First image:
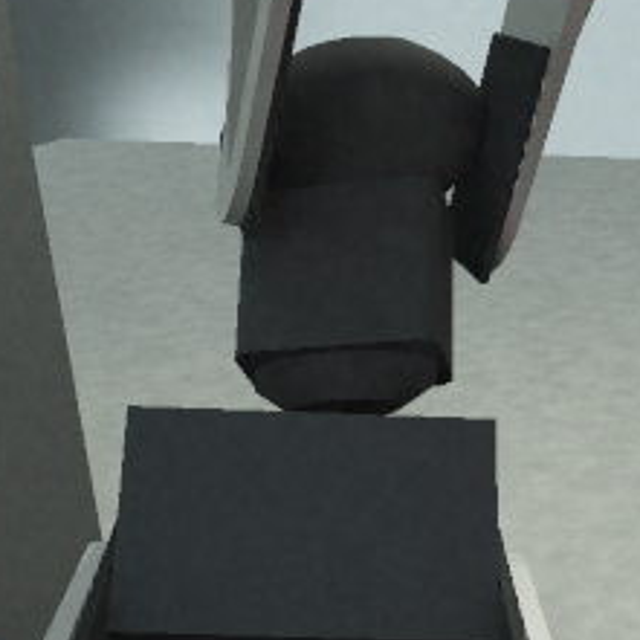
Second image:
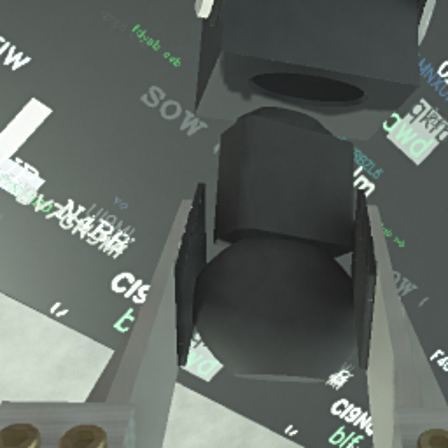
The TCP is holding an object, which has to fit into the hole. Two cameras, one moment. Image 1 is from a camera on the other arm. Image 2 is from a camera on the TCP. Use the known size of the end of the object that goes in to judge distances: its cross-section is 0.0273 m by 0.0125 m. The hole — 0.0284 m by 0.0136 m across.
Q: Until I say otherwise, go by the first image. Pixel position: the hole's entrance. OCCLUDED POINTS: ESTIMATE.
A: [314, 443]
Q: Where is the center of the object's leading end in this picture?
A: [344, 409]
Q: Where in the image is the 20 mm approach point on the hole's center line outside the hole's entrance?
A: [319, 315]
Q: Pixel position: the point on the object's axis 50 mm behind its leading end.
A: [352, 116]
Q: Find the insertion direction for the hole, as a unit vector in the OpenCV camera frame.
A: [-0.02, 0.94, -0.33]
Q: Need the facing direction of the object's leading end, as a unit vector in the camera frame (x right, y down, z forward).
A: [-0.02, 0.94, -0.33]
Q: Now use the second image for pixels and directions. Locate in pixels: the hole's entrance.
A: [309, 90]
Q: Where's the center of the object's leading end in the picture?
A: [289, 116]
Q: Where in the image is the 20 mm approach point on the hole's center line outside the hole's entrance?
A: [307, 166]
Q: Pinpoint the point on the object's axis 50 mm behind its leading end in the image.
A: [282, 323]
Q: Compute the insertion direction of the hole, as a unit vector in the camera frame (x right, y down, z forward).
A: [0.00, -0.92, 0.39]
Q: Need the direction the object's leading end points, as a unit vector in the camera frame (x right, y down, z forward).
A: [0.00, -0.92, 0.39]
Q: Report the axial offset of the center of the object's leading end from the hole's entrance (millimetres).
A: 6.5 mm
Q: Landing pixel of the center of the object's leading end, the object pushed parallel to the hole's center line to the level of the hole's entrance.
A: [289, 93]
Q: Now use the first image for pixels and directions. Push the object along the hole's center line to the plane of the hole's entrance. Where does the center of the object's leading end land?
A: [343, 452]
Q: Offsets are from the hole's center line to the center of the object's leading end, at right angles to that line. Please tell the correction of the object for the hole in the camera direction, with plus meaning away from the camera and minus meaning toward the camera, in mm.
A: -2.9 mm
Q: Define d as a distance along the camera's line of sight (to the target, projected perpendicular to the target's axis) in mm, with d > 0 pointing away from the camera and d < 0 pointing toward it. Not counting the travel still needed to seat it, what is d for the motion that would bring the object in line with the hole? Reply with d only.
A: -2.9
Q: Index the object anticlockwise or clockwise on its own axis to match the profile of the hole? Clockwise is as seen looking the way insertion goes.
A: anticlockwise
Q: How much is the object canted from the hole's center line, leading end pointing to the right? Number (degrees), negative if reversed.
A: 0.0
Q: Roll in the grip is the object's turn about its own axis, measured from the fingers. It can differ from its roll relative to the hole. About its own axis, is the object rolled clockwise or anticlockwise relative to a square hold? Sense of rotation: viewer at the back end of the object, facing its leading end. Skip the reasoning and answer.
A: clockwise
